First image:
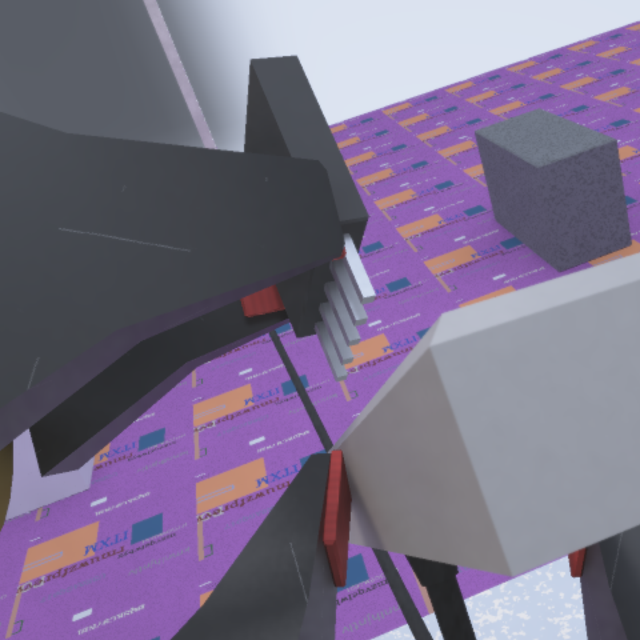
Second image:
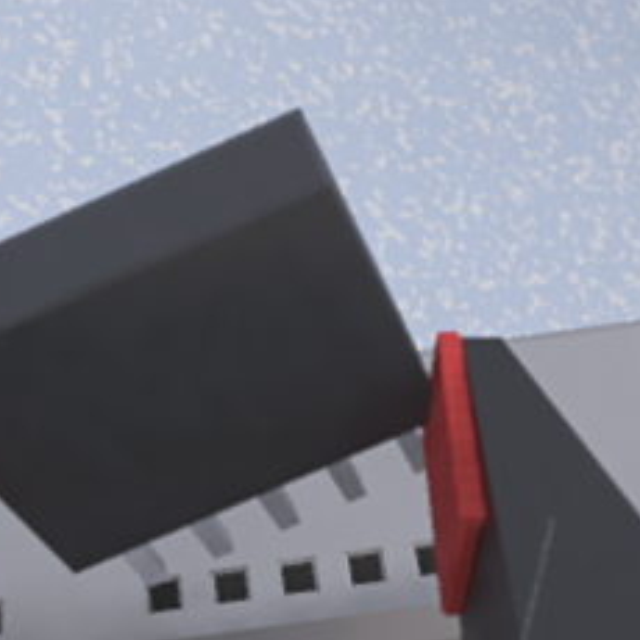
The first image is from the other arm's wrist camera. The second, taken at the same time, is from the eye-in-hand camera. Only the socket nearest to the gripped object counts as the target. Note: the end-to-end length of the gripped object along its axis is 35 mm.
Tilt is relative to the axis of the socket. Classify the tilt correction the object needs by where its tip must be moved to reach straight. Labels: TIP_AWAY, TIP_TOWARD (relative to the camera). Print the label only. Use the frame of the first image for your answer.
TIP_AWAY
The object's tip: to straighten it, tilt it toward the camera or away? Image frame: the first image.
Away, by 14°.
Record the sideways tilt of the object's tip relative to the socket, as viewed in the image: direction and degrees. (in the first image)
Right, 3°
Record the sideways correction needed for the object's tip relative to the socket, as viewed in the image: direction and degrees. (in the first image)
Left, 3°
